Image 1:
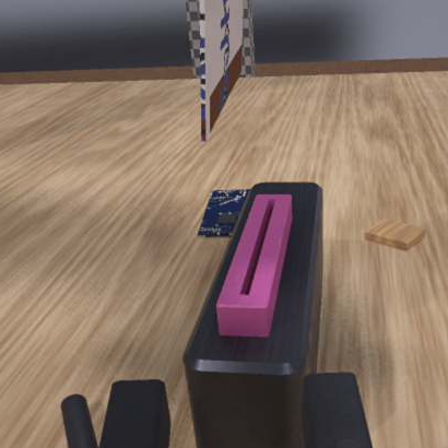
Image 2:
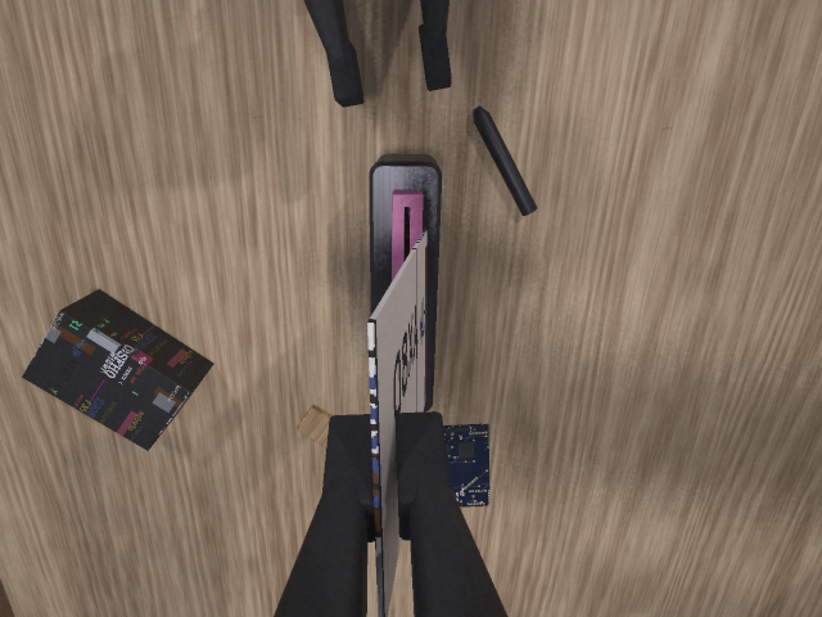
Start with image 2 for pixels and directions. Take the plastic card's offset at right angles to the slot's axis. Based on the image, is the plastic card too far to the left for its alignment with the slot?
No
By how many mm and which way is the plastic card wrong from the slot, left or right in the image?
6.5 mm right
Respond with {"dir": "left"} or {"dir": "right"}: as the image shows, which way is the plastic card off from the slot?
{"dir": "right"}
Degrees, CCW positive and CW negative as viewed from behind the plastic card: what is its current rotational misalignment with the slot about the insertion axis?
2°
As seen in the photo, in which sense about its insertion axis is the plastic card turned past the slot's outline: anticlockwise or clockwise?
anticlockwise
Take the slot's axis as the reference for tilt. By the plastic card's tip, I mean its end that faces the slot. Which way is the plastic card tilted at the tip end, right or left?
Right
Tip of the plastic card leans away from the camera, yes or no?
Yes
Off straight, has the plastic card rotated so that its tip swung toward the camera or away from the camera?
Away from the camera
